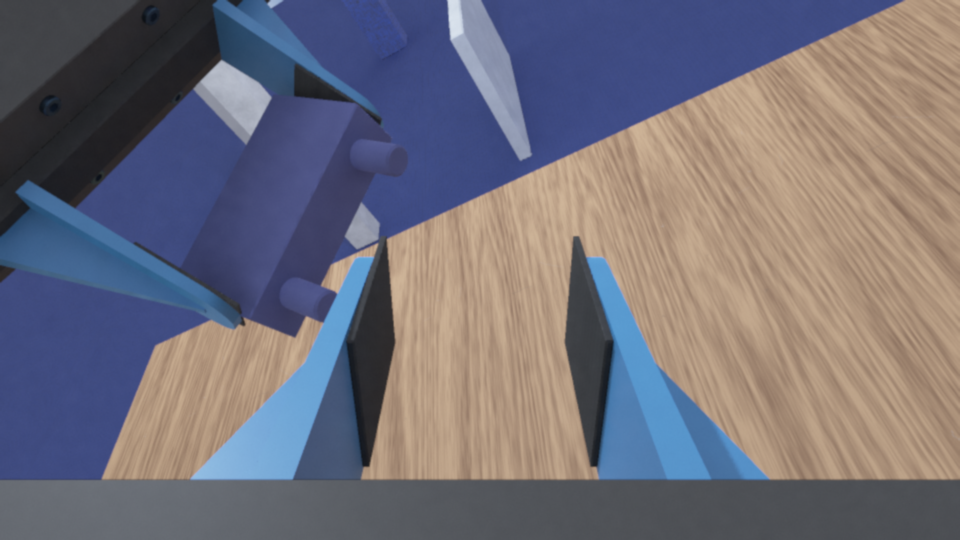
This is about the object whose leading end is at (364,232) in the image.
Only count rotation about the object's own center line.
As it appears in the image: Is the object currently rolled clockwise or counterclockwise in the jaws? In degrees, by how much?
Counterclockwise, 15°

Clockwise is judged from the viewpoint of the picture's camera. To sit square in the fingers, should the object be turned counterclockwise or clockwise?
Clockwise

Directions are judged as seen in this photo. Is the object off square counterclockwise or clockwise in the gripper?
Counterclockwise
